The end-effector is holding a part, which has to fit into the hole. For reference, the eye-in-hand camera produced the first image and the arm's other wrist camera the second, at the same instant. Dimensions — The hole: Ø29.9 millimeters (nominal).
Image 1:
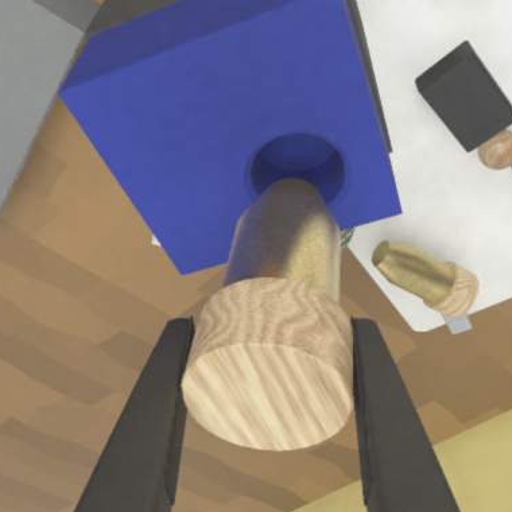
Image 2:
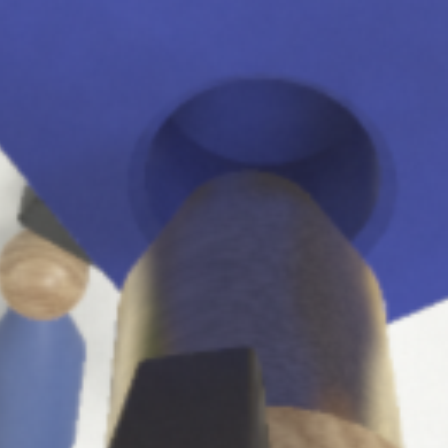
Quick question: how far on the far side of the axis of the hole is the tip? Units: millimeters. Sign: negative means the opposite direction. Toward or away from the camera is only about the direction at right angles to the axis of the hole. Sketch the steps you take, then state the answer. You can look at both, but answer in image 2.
Image 2: tip at (249, 238), hole at (262, 191)
Image 1: tip at (292, 204), hole at (297, 179)
Let g be the gap along the axis, d the offset away from image 2's camera, and s the offset to the right in image 2
s ≈ -1.5 mm
In image 2 it looks 5.6 mm out along the axis: 0.59 g + 0.81 d + 0.01 s = 5.6
In image 1 it looks -1.8 mm across the axis (right is positive): 0.97 d + 0.23 s = -1.8
Solving: g = 11.6 mm, d = -1.5 mm
So: -1.5
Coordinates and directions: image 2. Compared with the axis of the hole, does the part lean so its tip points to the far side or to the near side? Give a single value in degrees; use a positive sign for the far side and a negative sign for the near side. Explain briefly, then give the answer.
Tip at (249, 238)
20 mm back along its center line: (251, 337)
If it were straight, that would be at (246, 350)
The difference has a component of 12.3 px to the near side
At about 6.84 px/mm, that's 12.3 / 6.84 = 1.8 mm
Its rear end leans asin(1.8 / 20) = 5° that way, so its tip points to the far side
So: 5
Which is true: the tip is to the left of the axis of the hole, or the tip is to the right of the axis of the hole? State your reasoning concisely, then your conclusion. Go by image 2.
Tip at (249, 238), hole at (262, 191)
Gap along the axis ≈ 11.6 mm
Pushed straight in, it lands at (250, 181)
Its miss has a component of 12.0 px left
Scale that way ≈ 8.0 px/mm
Offset = 12.0 / 8.0 = 1.5 mm
So: left
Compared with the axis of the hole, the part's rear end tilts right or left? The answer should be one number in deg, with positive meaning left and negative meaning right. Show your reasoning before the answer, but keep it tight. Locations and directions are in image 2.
Tip at (249, 238)
20 mm back along its center line: (251, 337)
If it were straight, that would be at (246, 350)
The difference has a component of 5.2 px right
At about 9.13 px/mm, that's 5.2 / 9.13 = 0.6 mm
Its rear end leans asin(0.6 / 20) = 2° that way, so its tip points left
So: -2
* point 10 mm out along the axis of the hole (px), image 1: (298, 198)
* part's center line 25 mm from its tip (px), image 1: (285, 256)
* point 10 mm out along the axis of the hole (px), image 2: (261, 240)
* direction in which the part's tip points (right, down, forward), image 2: [-0.03, -0.64, 0.77]
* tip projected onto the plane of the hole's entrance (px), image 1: (292, 182)
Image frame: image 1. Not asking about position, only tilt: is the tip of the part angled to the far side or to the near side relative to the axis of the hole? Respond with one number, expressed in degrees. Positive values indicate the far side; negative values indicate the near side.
3
